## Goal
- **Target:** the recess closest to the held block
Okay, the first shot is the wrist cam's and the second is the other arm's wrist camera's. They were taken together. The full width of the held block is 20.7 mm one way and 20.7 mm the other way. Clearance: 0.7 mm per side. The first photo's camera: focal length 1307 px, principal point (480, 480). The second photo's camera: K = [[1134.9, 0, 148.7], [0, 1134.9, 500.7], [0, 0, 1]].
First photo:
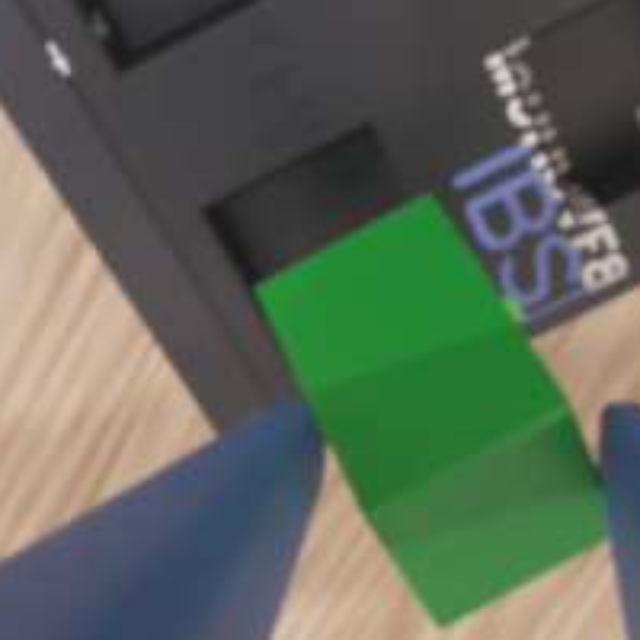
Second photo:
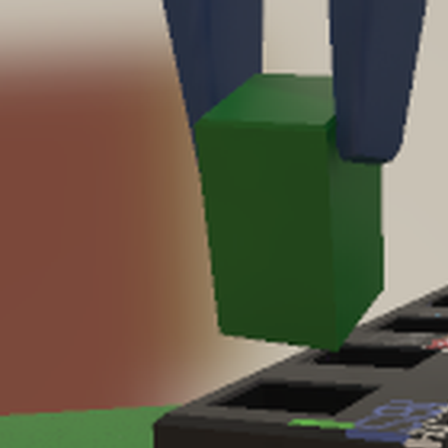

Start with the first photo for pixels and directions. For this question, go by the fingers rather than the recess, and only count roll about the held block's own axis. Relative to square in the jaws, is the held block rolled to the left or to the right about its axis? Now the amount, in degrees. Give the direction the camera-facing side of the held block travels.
18° left
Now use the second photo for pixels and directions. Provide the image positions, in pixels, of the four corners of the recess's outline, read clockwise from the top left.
(209, 404), (263, 379), (377, 386), (331, 414)
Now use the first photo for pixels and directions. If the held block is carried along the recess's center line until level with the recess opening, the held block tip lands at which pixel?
(362, 260)
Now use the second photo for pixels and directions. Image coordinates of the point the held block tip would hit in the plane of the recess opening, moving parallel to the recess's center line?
(303, 400)
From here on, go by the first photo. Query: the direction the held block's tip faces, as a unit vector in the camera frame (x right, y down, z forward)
[-0.38, -0.66, 0.65]
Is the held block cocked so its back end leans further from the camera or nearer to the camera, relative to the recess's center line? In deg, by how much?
19° further
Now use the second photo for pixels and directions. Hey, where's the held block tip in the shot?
(302, 314)
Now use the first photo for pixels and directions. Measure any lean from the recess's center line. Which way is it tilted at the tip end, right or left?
left
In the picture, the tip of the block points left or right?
left
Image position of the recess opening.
(332, 251)
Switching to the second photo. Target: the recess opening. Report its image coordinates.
(295, 395)
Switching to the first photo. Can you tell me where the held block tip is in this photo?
(375, 303)
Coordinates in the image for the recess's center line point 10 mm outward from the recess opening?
(338, 279)
